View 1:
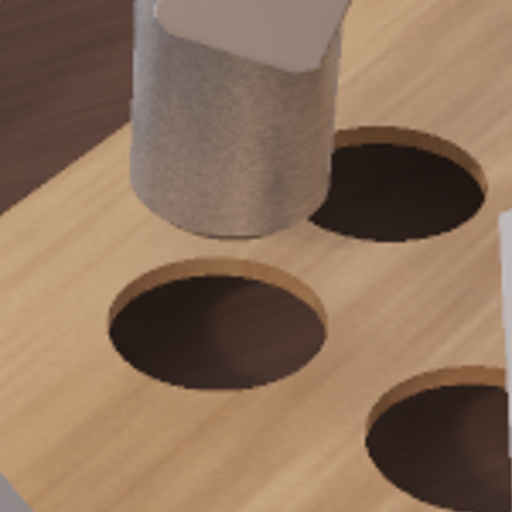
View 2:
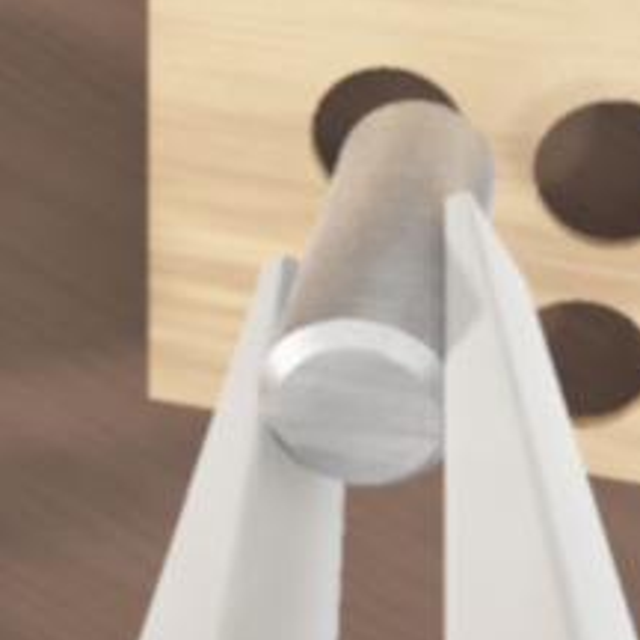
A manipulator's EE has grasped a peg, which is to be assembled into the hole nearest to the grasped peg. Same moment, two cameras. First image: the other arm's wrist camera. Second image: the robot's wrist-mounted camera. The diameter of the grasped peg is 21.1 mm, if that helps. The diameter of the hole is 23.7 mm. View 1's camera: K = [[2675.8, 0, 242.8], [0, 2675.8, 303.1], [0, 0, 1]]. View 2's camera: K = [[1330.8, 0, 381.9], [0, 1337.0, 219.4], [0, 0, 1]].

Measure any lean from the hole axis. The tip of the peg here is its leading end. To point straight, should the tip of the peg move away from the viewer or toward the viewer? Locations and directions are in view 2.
away
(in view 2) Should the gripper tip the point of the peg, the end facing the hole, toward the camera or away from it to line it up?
Away from it
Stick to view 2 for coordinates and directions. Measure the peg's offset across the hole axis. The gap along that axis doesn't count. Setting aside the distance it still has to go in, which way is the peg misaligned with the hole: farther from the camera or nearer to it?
Nearer
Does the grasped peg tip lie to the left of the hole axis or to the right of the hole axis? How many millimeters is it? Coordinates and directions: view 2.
Right, 5.2 mm
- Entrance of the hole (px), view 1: (217, 322)
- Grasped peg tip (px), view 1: (228, 193)
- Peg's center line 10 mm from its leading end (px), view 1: (233, 114)
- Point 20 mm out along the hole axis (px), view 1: (219, 166)
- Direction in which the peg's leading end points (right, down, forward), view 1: [-0.05, 0.80, 0.60]
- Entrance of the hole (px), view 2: (388, 142)
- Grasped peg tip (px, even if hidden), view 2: (419, 165)
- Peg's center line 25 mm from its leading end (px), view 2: (395, 262)
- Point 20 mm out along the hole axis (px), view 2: (365, 205)
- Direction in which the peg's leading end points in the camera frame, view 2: [0.14, -0.50, 0.86]
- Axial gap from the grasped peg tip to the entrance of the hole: 12.1 mm
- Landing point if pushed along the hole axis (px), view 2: (431, 129)
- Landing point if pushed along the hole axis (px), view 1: (227, 285)
